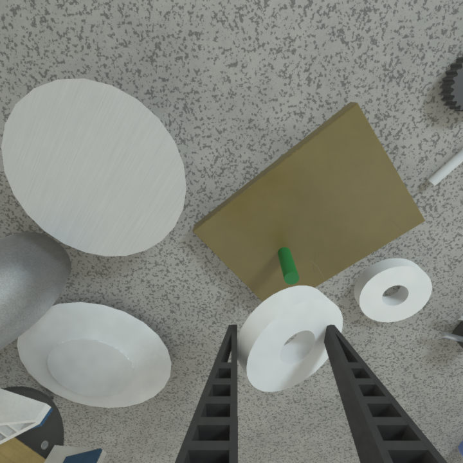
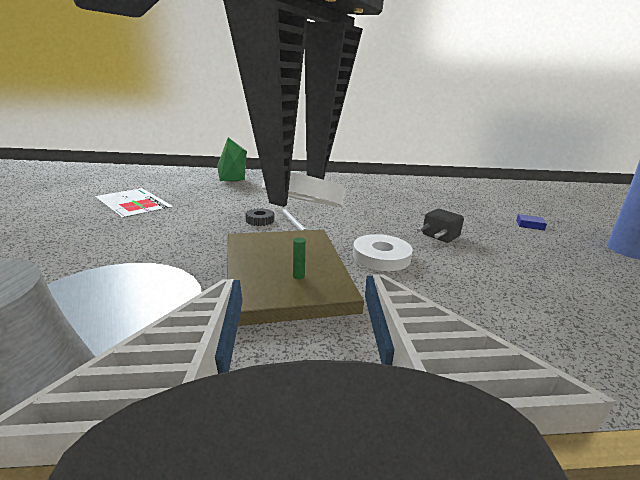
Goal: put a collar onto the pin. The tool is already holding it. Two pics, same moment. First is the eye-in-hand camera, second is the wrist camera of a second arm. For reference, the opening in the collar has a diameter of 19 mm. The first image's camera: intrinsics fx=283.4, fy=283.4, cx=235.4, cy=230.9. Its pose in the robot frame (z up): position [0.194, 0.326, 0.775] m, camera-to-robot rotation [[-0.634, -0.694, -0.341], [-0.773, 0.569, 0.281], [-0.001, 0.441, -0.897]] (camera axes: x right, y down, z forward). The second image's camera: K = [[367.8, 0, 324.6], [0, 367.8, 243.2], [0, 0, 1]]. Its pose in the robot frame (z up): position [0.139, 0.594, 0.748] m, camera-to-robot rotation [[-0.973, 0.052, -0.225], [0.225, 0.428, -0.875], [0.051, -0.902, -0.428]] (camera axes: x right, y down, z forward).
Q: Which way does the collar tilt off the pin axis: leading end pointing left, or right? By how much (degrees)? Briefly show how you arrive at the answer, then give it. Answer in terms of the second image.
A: Leading end at [302, 197]
10 mm back along its center line: [305, 182]
If it were straight, that would be at [302, 182]
The difference has a component of 3.0 px right
At about 1.6 px/mm, that's 3.0 / 1.6 = 1.9 mm
Its rear end leans asin(1.9 / 10) = 11° that way, so its leading end points left
So: 11° left
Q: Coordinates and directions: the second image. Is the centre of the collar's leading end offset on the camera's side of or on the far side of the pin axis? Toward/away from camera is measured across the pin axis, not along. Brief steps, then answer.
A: The second image: leading end at [302, 197], pin at [299, 239]
The first image: leading end at [284, 331], pin at [291, 278]
Let g be the gap along the axis, d the offset away from the second image's camera, and s the offset to the right in the second image
s ≈ 1.0 mm
In the second image it looks 26.8 mm out along the axis: 0.91 g + 0.42 d = 26.8
In the first image it looks -10.6 mm across the axis (right is positive): 0.98 d + 0.19 s = -10.6
Solving: g = 34.5 mm, d = -11.0 mm
So: Camera's side
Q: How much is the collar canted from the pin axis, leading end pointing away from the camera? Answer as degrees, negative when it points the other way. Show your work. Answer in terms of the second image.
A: If it were straight, the collar would be seen about 72° from end-on
It's seen about 94° from end-on
Its rear end leans 94 - 72 = 22° away from the camera, so its leading end points towards the camera
So: -22
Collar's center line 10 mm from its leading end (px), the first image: [296, 346]
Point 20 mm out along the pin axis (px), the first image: [298, 301]
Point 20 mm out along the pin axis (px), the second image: [300, 213]
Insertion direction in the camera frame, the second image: [-0.05, 0.90, 0.43]
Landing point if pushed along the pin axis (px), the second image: [300, 246]
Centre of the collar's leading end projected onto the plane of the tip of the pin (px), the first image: [275, 287]
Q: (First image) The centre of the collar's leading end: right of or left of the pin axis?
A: Left
